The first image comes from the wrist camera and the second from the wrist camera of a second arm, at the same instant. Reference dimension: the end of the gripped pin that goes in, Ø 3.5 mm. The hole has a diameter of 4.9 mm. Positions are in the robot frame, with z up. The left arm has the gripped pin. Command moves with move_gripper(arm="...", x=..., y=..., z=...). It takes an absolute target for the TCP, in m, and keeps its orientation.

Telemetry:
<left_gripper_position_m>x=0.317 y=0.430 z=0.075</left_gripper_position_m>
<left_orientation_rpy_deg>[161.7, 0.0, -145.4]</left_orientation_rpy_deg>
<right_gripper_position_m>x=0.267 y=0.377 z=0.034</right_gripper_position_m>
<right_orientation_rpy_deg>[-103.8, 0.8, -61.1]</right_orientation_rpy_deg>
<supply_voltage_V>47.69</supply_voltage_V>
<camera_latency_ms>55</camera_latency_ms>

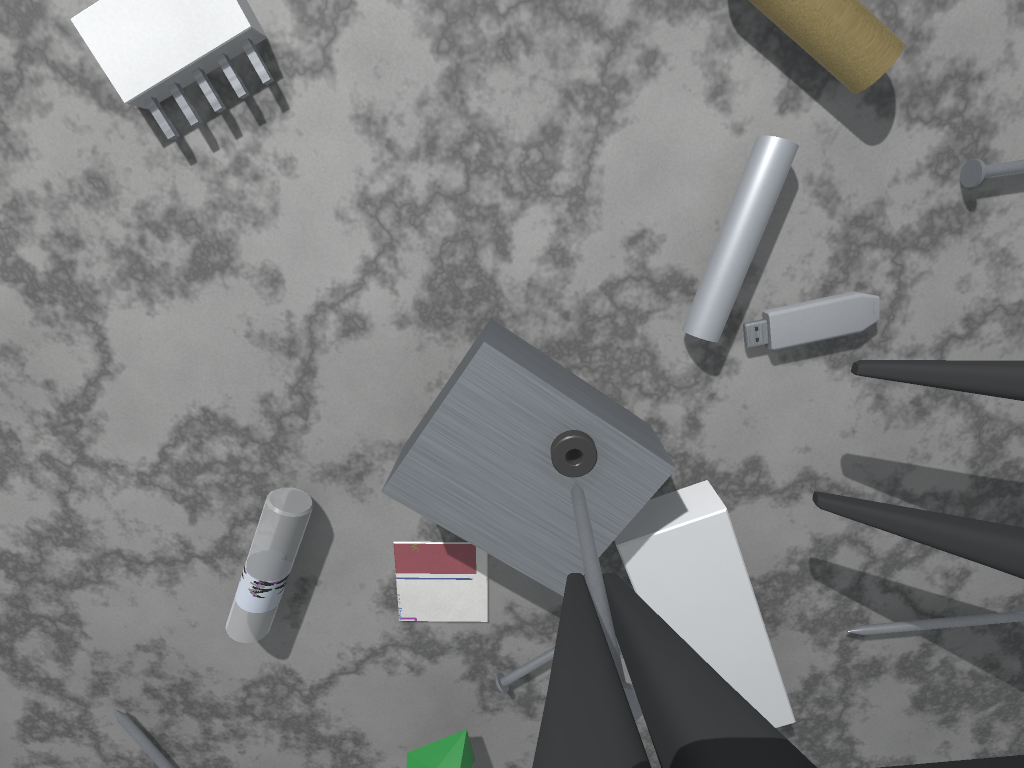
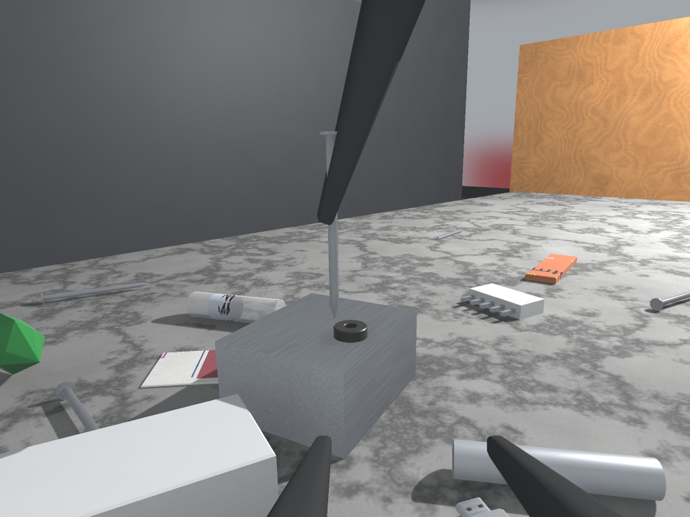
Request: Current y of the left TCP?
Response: 0.430 m
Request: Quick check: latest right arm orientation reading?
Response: [-103.8, 0.8, -61.1]
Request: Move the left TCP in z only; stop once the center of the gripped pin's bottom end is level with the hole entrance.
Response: move_gripper(arm="left", x=0.317, y=0.430, z=0.072)
